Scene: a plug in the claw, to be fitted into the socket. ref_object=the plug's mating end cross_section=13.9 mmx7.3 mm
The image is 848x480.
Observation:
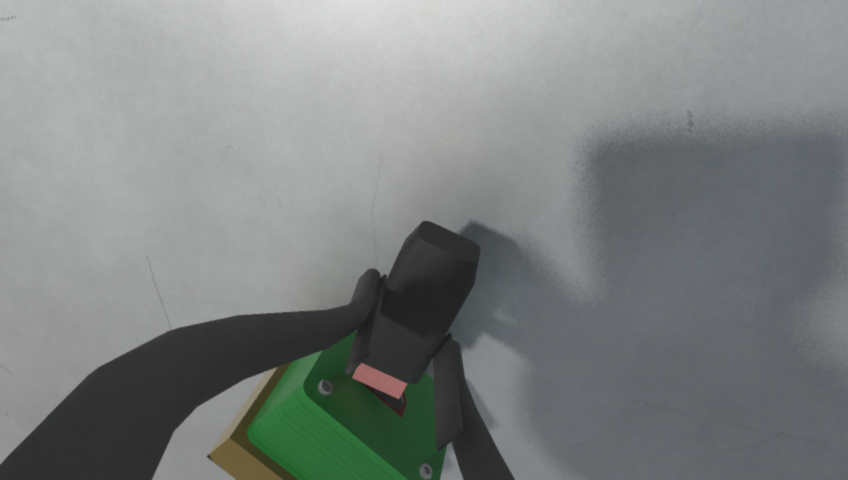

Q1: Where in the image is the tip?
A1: [378, 379]
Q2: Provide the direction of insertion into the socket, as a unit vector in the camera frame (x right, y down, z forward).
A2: [-0.67, 0.59, 0.45]
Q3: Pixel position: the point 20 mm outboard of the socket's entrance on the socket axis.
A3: [432, 352]
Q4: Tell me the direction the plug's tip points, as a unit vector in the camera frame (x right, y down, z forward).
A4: [-0.38, 0.79, 0.49]
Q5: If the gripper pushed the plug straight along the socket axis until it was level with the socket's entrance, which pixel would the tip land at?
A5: [373, 384]
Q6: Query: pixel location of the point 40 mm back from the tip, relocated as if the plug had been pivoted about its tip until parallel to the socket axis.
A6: [482, 302]
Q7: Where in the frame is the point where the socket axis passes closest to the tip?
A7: [390, 383]
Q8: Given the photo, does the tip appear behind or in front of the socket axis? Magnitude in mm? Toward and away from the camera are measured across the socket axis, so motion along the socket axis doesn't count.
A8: in front, 3 mm
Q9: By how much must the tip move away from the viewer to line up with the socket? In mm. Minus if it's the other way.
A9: 3
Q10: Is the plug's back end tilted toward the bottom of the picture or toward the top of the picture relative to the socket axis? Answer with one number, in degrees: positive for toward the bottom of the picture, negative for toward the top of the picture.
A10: -19
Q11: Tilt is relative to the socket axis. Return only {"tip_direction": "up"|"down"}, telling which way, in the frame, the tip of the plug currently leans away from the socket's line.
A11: {"tip_direction": "down"}
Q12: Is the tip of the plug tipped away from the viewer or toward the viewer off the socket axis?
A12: away
